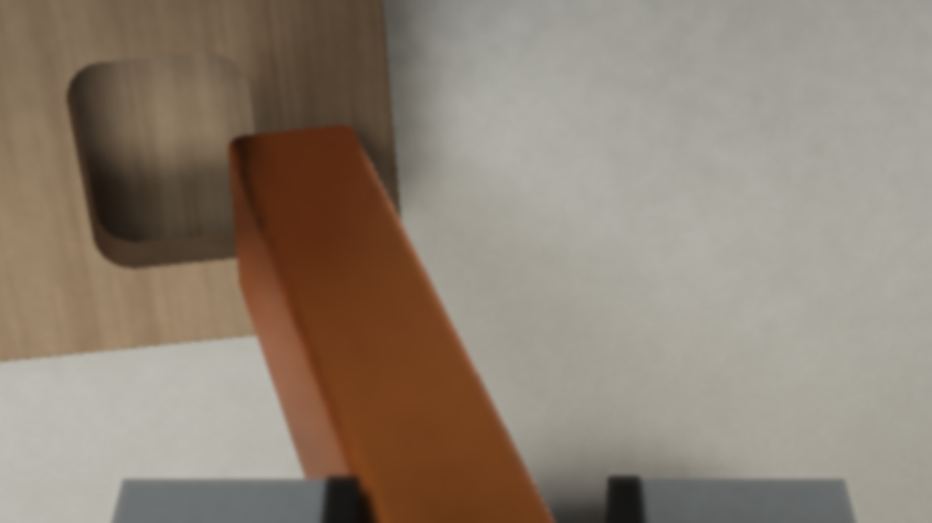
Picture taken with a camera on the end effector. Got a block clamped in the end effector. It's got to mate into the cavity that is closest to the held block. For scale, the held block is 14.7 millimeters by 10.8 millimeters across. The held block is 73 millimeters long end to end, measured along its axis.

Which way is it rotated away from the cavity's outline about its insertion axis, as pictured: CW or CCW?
CW
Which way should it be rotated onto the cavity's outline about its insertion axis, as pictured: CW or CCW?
CCW
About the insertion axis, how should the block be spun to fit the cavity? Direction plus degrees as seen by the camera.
CCW 3°
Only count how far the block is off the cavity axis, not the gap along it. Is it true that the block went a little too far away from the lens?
Yes
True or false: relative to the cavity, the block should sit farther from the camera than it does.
False
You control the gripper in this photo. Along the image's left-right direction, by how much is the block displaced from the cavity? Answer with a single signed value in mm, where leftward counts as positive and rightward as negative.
-10.4 mm
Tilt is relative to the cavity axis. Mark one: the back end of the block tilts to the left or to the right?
right
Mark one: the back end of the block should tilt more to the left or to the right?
left
